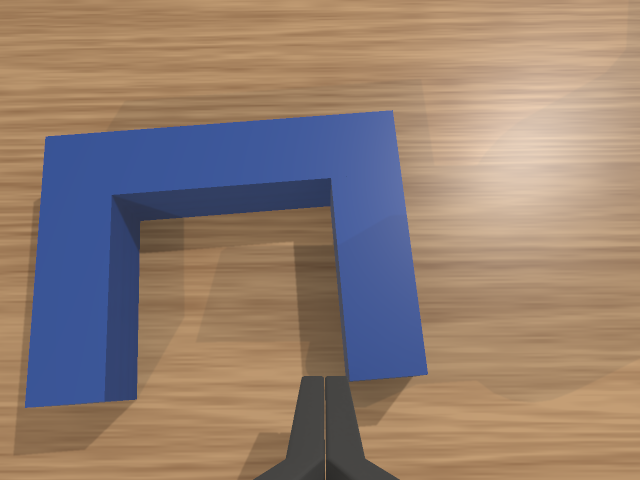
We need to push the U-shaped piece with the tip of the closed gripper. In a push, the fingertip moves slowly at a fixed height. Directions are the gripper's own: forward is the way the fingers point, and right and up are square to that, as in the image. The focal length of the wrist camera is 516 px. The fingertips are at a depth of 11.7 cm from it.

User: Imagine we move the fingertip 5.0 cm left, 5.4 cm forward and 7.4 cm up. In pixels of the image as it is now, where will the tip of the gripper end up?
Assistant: [139, 70]

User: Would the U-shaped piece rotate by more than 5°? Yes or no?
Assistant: No

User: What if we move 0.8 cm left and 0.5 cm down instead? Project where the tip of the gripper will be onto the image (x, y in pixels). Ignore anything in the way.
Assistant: [290, 433]

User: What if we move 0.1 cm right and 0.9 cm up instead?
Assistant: [328, 381]
